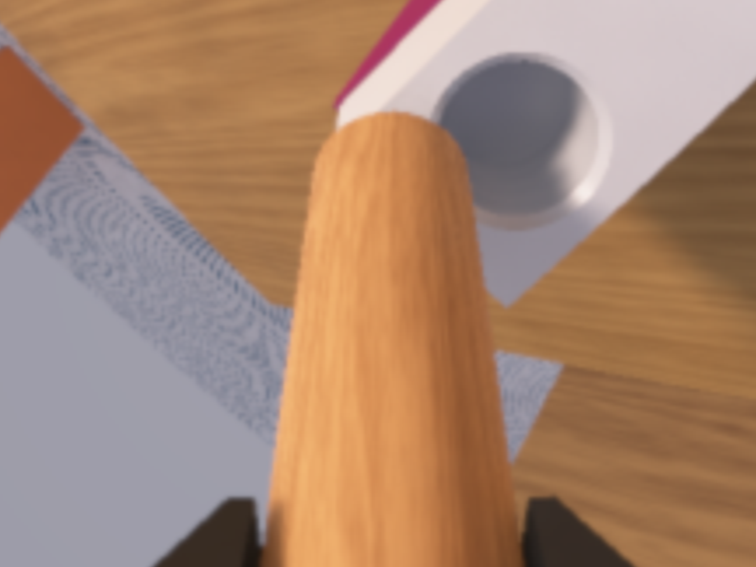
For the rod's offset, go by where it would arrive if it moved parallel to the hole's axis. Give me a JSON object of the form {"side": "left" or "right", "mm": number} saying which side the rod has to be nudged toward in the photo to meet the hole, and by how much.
{"side": "right", "mm": 23.2}

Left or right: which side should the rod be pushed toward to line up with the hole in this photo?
right

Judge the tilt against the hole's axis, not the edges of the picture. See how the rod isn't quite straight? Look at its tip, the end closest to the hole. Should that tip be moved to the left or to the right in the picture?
Left

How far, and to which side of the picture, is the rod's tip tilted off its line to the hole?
2° to the right

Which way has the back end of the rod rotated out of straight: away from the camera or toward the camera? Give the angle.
Away from the camera, 7°

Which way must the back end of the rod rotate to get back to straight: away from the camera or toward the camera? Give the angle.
Toward the camera, 7°

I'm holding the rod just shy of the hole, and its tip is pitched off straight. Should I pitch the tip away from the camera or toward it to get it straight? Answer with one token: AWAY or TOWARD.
AWAY
